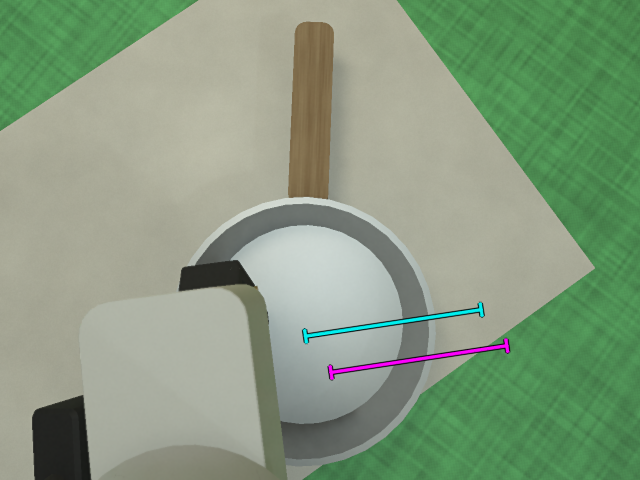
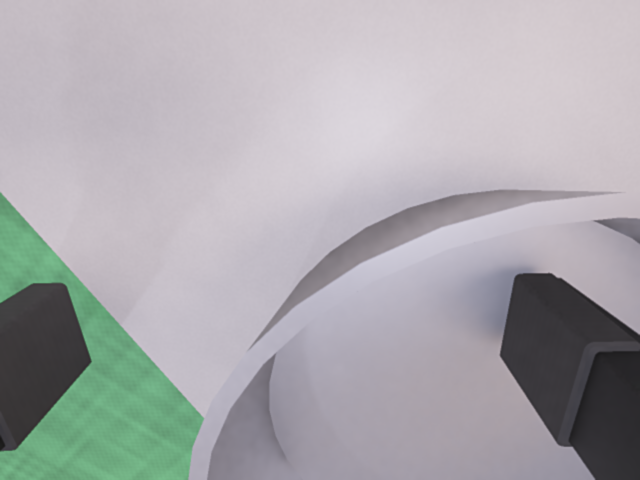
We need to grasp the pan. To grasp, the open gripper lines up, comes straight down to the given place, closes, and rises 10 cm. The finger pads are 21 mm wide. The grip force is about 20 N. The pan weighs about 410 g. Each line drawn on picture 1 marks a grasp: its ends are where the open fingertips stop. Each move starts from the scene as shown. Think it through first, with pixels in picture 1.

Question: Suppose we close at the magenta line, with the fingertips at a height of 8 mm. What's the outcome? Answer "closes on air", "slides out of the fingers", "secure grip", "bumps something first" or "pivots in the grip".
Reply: Open fingertips: (331, 372) and (506, 345)
Way in: clear.
The fingers overlap it by 27 mm from their tips.
Width at the pads: 20 mm
Once gripped, the pads press on it about 20° from head-on.
Weight: about 410 g
Center of mass: (304, 309), 67 mm horizontally from the middle of where it's gripped
That's more twist than the pads can resist.
Answer: pivots in the grip

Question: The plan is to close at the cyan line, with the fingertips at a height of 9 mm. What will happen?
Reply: Open fingertips: (305, 336) and (481, 309)
Way in: clear.
The fingers overlap it by 26 mm from their tips.
Width at the pads: 13 mm
Once gripped, the pads press on it about 15° from head-on.
Weight: about 410 g
Center of mass: (304, 309), 64 mm horizontally from the middle of where it's gripped
That's more twist than the pads can resist.
Answer: It swings in the fingers, since they grip too far from its center of mass.
